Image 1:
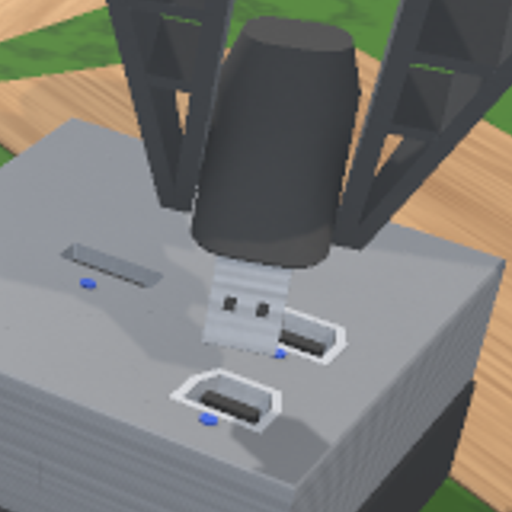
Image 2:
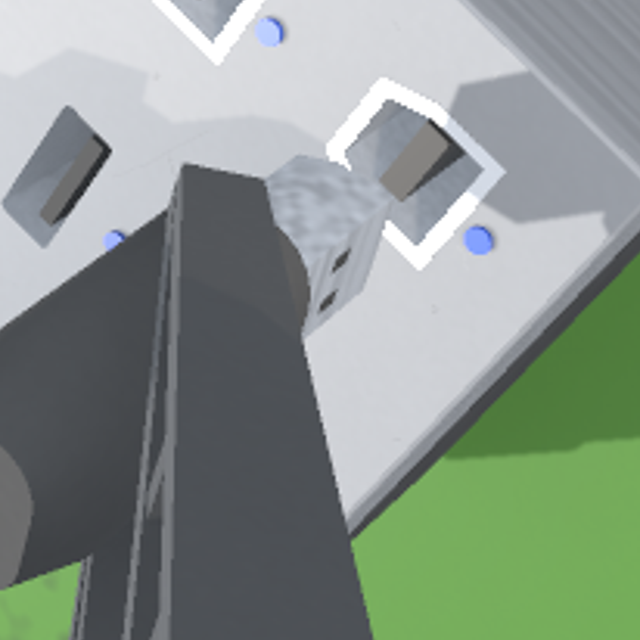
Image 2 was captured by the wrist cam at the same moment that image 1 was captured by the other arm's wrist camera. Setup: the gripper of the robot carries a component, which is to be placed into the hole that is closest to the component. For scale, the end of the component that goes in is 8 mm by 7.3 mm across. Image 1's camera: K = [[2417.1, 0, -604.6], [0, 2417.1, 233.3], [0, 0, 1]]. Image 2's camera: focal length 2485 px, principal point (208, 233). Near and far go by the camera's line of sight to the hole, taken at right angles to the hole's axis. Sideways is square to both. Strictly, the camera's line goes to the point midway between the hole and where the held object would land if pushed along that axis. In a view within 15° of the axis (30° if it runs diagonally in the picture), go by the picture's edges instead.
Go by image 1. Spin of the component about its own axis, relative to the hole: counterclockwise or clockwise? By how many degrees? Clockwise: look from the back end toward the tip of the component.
16 deg counterclockwise

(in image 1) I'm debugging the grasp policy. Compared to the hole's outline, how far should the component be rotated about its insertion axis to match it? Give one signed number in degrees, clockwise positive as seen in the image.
16°

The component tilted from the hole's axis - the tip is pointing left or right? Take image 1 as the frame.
Right

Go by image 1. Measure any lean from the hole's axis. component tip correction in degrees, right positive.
-2

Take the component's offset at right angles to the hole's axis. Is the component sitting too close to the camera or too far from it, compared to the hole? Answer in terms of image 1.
Too far

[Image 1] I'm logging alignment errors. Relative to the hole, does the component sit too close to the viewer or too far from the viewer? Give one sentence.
It sits too far from the viewer.
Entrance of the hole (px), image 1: (232, 397)
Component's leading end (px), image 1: (241, 335)
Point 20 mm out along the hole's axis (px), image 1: (268, 246)
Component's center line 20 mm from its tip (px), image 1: (270, 179)
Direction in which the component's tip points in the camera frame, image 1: [0.00, 0.88, 0.47]
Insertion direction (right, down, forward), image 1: [-0.04, 0.88, 0.48]
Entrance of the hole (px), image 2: (407, 167)
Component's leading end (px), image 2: (335, 213)
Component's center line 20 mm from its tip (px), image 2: (155, 355)
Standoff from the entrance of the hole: 7.8 mm
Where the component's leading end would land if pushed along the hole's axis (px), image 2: (397, 168)
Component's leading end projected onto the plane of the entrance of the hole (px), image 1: (228, 393)
